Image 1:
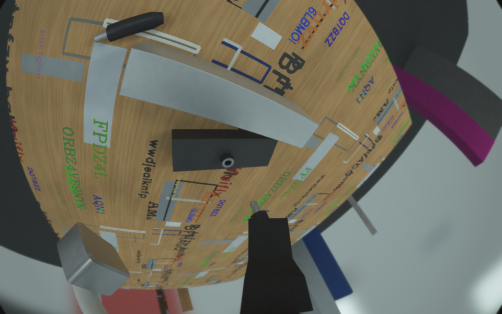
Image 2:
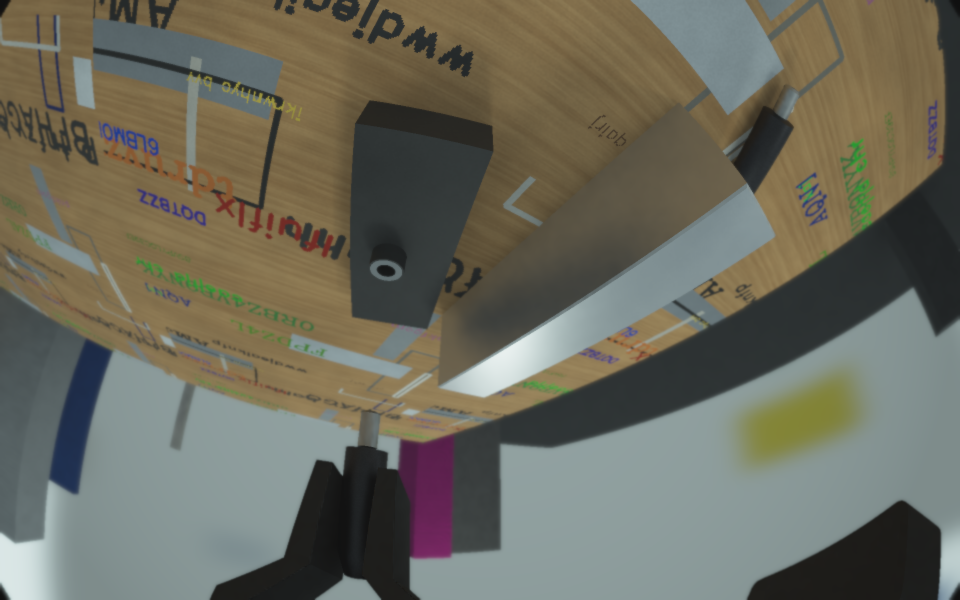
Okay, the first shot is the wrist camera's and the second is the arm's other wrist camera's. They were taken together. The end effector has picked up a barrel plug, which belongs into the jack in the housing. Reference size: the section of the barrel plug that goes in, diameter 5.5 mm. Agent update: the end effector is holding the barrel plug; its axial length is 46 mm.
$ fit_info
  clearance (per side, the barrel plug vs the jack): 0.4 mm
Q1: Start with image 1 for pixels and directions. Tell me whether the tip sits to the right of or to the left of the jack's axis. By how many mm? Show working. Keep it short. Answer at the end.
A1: Tip at (252,202), jack at (228,162)
Gap along the axis ≈ 44.2 mm
Pushed straight in, it lands at (235,160)
Its miss has a component of 7.5 px to the right
Scale that way ≈ 1.16 px/mm
Offset = 7.5 / 1.16 = 6.5 mm
Answer: Right, 6.5 mm
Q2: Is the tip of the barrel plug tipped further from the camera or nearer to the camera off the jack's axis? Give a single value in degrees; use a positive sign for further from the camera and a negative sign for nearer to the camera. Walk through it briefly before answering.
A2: Tip at (252,202)
10 mm back along its center line: (257,213)
If it were straight, that would be at (257,214)
The difference has a component of 0.0 px further from the camera
At about 0.62 px/mm, that's 0.0 / 0.62 = 0.0 mm
Its tail end leans asin(0.0 / 10) = 0° that way
Answer: 0
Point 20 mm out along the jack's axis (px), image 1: (234,180)
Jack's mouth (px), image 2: (386,270)
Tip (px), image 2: (371,411)
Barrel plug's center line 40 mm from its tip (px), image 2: (359,554)
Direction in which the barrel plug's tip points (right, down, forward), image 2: [0.01, -0.84, 0.55]
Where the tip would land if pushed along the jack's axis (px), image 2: (391,282)
